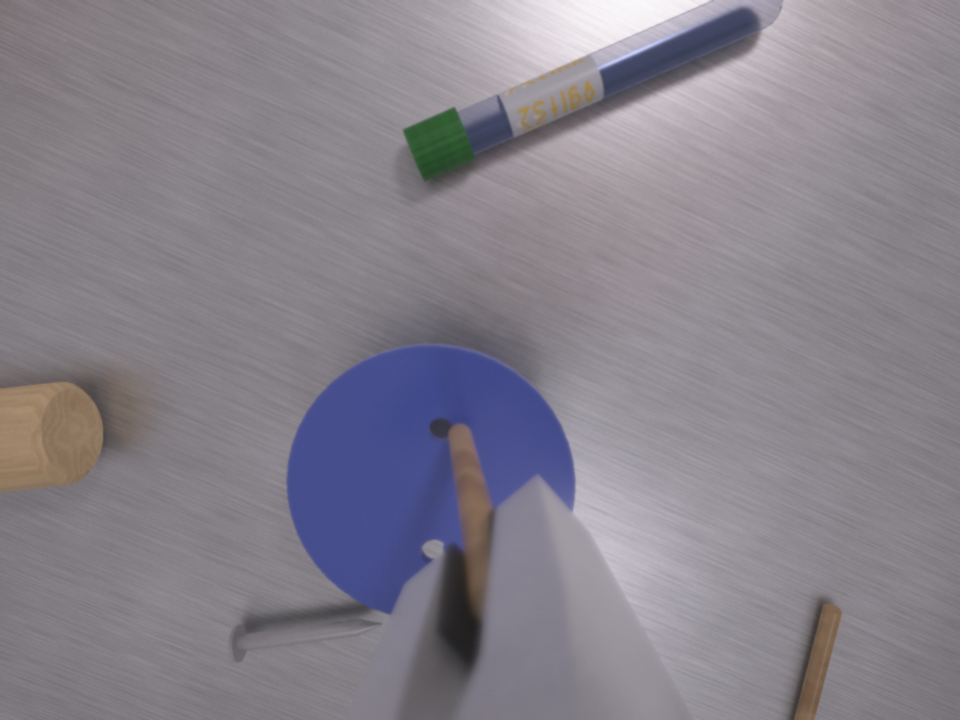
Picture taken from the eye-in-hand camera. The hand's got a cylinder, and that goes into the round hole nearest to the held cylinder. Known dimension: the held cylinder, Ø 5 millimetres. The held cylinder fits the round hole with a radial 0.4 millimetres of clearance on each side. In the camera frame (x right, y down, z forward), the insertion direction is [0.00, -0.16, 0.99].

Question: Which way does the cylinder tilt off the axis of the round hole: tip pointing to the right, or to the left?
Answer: Left
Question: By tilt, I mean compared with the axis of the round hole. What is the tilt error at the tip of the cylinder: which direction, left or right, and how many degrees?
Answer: Left, 4.6°
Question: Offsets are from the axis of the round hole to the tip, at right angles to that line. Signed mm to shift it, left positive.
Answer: 4 mm
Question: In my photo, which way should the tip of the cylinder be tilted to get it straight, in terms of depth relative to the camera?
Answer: Toward the camera
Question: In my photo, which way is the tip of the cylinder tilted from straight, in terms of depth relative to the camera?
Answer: Away from the camera
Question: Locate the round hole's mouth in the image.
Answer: (440, 430)
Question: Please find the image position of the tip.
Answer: (459, 434)
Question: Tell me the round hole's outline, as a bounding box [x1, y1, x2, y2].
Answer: [428, 418, 453, 442]
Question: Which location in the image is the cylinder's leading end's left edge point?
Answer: (450, 432)
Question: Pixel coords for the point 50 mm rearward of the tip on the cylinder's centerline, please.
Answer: (479, 526)
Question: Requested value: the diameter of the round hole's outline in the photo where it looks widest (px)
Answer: 25 px
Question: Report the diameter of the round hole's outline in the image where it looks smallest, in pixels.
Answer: 24 px
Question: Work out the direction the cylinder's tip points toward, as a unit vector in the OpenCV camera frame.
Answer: [-0.09, -0.13, 0.99]
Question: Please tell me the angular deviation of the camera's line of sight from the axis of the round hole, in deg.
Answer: 16.4 degrees
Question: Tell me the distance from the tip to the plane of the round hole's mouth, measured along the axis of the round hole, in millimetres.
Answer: 2 mm
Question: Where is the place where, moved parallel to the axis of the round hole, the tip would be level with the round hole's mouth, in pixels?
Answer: (460, 431)
